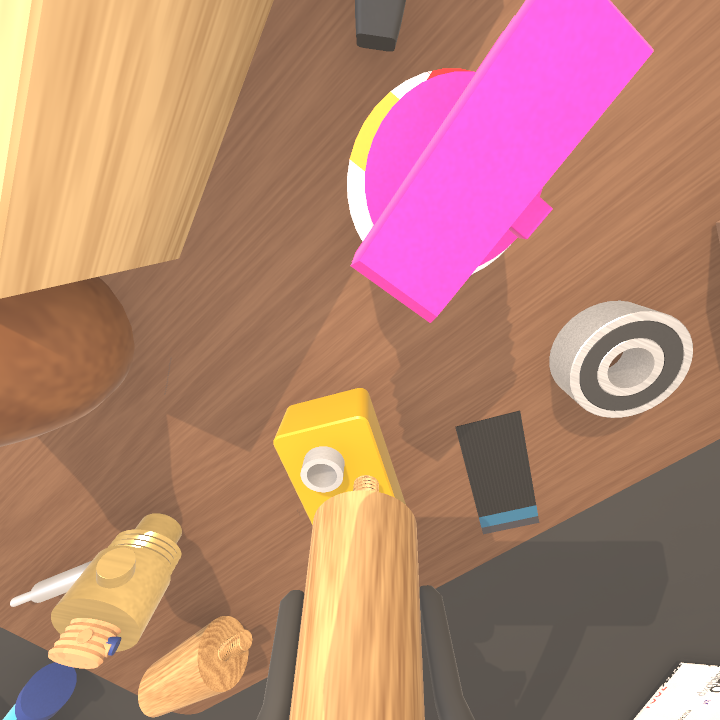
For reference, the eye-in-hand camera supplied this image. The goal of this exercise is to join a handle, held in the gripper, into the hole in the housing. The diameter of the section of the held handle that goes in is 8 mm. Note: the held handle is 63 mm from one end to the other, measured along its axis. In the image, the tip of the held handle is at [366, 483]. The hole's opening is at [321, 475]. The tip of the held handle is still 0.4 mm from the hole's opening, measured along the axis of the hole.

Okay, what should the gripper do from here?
Tilt the handle's back end 4.8° toward the camera, pivoting on its tip. Move the handle 13.8 mm left and 1.2 mm toward the camera. Then slide it straight in.
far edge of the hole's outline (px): [321, 487]
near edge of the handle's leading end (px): [367, 474]
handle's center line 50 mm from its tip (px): [357, 709]
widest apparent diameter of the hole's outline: 30 px
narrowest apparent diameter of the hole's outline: 23 px
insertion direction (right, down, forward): [0.02, -0.38, 0.92]
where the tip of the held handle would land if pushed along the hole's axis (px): [366, 482]
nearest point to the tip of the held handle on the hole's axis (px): [321, 476]
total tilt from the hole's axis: 4.8°
